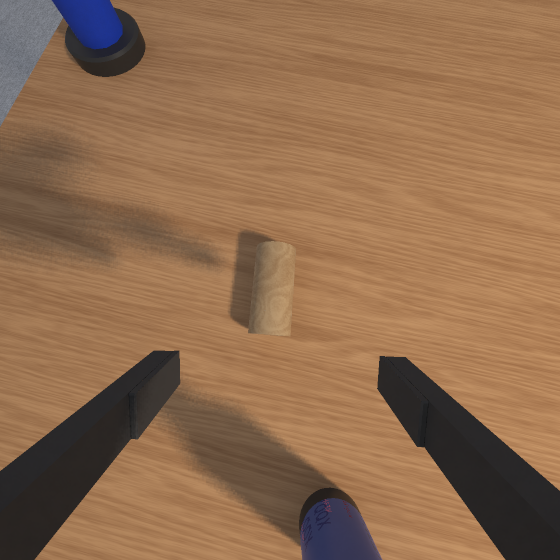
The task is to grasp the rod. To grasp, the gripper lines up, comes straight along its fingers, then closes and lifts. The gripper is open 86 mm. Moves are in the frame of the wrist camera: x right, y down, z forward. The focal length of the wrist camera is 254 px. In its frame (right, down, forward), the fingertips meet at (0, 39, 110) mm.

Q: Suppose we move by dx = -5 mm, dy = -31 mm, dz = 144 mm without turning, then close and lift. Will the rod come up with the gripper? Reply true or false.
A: true

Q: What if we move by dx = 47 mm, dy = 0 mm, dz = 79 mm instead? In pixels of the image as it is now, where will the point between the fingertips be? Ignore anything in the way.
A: (341, 332)

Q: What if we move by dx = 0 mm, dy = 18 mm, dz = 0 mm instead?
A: (278, 411)

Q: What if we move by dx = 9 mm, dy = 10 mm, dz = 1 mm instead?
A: (299, 390)

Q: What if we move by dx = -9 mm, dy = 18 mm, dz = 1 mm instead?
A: (257, 409)
